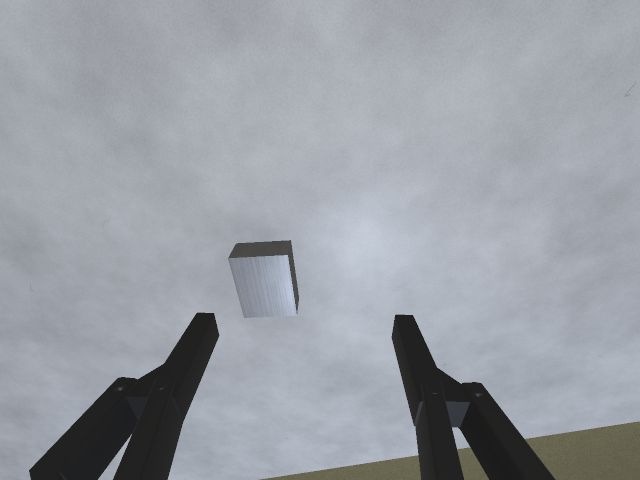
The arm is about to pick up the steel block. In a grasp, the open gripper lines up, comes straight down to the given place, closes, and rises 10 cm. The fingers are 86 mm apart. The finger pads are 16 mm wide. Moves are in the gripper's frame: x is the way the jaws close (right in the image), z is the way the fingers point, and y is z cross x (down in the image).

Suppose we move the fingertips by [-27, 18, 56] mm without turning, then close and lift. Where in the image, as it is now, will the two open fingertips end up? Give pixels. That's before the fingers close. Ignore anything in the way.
[208, 283] and [334, 284]

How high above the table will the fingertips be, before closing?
9 mm

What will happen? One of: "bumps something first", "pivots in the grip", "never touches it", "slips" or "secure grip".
secure grip
